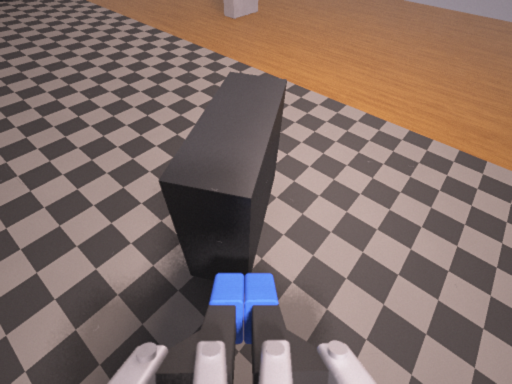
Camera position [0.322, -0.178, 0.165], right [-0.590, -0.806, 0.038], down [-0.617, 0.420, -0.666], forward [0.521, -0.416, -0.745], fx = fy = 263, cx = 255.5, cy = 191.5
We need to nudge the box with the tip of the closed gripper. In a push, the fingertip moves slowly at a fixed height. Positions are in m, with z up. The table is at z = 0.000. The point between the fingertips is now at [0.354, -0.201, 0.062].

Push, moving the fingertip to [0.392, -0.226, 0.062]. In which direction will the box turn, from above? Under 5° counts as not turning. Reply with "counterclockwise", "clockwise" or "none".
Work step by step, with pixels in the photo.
The push goes from [244, 292] to [241, 203].
In the photo, it goes mostly up.
The center of mass is at [238, 178]. Projected to the push's height, it's at [238, 157].
The push's line passes through the center of mass.
Pushing up, through the center of mass, slides it with almost no turn.
Answer: none
